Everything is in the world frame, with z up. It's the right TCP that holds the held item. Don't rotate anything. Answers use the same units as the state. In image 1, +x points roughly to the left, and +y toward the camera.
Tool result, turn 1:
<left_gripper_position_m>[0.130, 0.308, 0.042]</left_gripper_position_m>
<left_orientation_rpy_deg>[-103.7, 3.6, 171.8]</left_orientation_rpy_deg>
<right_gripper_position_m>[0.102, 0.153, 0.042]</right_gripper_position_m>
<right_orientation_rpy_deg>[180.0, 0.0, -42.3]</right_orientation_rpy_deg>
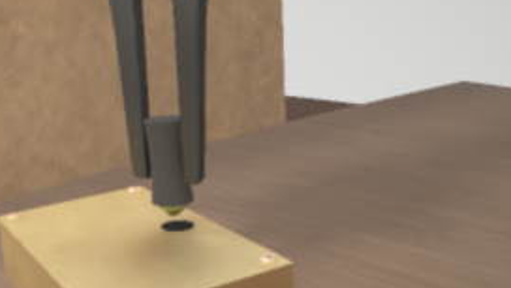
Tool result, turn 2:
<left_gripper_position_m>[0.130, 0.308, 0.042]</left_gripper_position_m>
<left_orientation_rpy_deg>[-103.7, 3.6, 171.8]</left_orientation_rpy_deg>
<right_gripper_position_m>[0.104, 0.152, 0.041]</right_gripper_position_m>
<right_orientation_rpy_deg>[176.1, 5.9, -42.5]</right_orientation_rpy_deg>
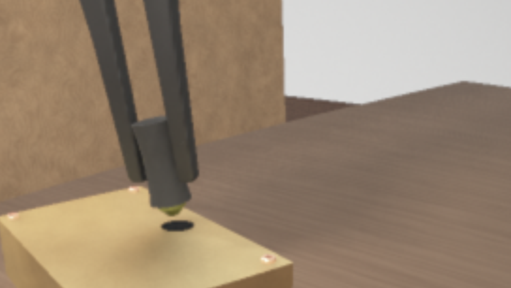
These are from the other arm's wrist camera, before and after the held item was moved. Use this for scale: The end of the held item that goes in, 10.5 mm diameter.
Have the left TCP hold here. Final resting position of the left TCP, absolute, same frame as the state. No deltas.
[0.130, 0.308, 0.042]
